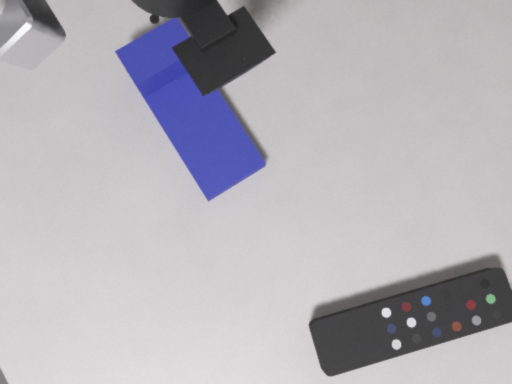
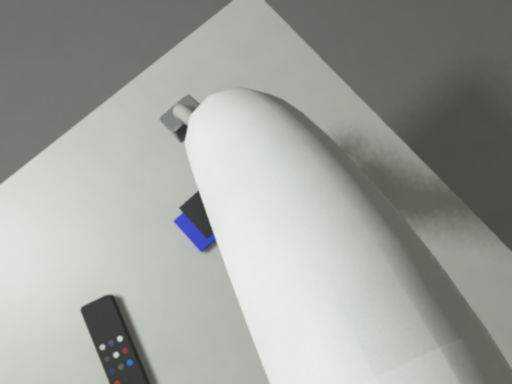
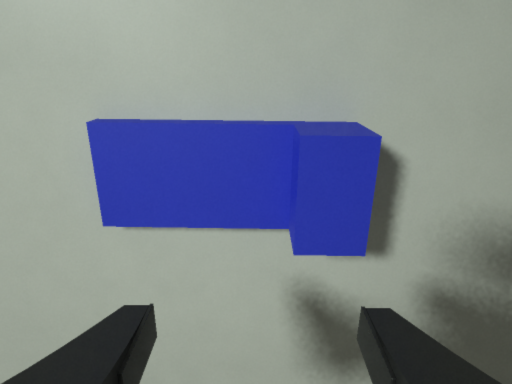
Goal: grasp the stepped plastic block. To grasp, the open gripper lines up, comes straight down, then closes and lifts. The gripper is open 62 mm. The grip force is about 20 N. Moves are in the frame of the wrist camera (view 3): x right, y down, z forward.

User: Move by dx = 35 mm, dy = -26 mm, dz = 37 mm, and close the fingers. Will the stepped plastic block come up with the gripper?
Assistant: No
